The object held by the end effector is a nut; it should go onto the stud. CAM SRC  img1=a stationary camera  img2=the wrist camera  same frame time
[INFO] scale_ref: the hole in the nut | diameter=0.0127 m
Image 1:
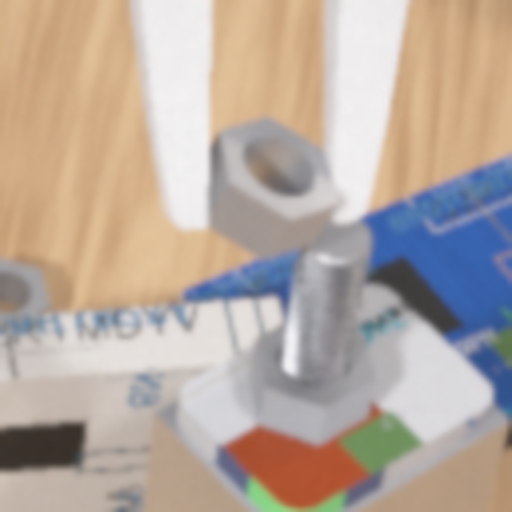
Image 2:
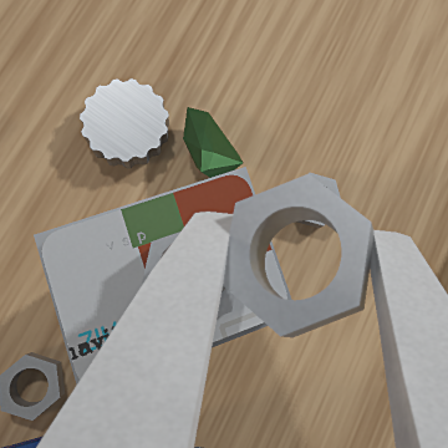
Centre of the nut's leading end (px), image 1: (251, 209)
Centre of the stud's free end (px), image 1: (337, 235)
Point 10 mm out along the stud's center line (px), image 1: (345, 193)
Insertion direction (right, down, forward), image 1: [-0.01, 0.58, 0.81]
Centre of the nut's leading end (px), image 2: (306, 261)
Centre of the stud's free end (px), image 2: (193, 271)
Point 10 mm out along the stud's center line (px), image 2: (194, 268)
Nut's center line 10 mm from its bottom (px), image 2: (295, 252)
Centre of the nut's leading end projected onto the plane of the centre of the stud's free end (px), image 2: (293, 265)
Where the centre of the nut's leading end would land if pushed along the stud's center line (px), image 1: (244, 259)
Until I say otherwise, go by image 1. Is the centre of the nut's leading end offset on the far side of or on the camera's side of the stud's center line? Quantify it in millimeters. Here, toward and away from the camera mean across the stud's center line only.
Camera's side, 8 mm
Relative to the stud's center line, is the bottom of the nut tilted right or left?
Left
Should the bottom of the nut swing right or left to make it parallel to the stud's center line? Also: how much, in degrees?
Right, 19°
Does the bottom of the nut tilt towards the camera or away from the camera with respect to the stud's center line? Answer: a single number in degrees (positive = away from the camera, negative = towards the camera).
-5
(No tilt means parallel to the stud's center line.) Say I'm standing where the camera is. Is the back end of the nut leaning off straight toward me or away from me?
Away
